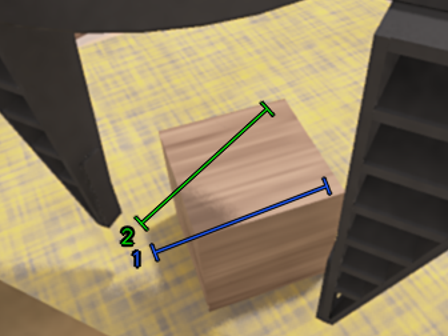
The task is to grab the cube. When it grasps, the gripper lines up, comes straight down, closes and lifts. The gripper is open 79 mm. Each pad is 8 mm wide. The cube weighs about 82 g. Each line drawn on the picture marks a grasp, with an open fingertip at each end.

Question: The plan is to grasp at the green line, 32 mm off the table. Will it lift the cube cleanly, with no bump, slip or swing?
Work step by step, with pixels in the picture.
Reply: Open fingertips: (141, 223) and (267, 108)
Way in: clear.
The fingers overlap it by 20 mm from their tips.
They meet a corner or a slope.
That's too steep for friction to hold.
Answer: No.
